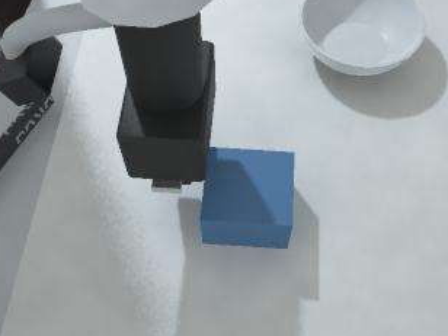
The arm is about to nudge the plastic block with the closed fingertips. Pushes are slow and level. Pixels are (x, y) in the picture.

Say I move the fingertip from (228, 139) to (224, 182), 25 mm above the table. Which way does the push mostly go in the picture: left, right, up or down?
down

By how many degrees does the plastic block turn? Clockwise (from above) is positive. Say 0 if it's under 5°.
-17
